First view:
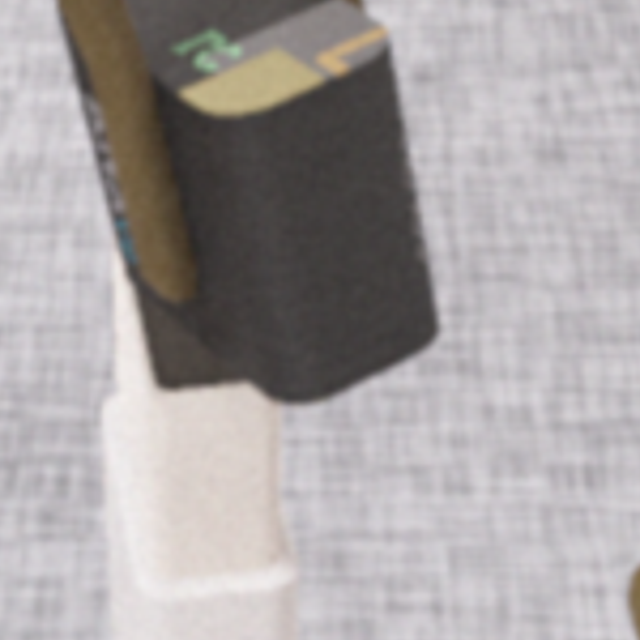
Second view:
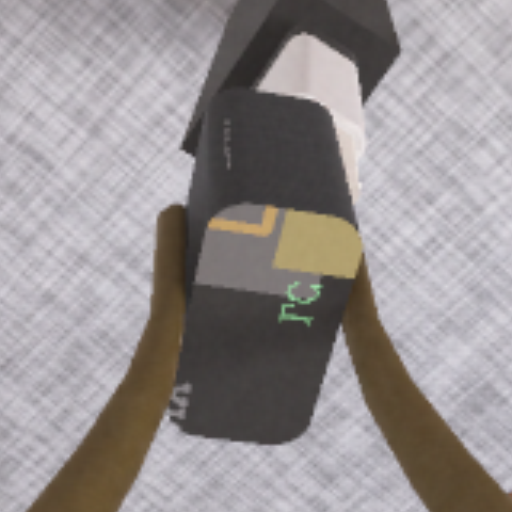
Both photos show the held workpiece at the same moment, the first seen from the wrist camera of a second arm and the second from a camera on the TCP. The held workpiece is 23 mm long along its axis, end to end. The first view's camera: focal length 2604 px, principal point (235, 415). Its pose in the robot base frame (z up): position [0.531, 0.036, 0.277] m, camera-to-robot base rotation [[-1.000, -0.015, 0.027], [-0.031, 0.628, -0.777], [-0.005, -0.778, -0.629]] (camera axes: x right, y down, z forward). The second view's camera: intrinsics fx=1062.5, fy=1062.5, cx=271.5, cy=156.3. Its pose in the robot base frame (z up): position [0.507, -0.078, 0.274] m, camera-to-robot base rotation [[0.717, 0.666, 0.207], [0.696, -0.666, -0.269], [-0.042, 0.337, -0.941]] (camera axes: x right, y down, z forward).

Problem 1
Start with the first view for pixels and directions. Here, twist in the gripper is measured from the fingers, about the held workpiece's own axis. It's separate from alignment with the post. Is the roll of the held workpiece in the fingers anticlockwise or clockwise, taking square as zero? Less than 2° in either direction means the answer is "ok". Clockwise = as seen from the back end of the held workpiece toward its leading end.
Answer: Clockwise
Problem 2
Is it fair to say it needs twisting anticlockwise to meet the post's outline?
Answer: No
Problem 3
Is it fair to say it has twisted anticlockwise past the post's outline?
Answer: Yes
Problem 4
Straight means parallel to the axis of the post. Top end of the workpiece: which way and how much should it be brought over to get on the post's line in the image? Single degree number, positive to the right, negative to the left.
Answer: 11°
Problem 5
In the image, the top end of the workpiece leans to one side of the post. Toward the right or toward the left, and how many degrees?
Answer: Toward the left, 11°
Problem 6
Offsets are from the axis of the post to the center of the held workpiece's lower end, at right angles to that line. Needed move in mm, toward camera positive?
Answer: -3.0 mm
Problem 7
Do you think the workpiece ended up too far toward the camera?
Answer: Yes
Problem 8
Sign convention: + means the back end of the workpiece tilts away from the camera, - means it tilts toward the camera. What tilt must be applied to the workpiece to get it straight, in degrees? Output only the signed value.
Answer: -3
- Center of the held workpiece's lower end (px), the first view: (277, 301)
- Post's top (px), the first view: (193, 305)
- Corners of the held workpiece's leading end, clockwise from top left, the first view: (108, 268), (266, 194), (461, 336), (290, 422)
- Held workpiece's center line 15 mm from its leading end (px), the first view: (238, 120)
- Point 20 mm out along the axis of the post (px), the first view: (189, 70)
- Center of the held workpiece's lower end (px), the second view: (251, 200)
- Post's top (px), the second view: (274, 243)
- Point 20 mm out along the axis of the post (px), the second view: (266, 329)
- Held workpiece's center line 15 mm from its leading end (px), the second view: (257, 280)
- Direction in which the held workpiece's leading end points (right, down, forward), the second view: [-0.06, -0.49, 0.87]
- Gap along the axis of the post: 2.5 mm
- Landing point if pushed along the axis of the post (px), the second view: (252, 191)
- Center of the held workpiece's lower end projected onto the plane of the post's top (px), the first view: (277, 329)
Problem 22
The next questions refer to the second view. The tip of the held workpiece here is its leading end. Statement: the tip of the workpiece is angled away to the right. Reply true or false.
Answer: false
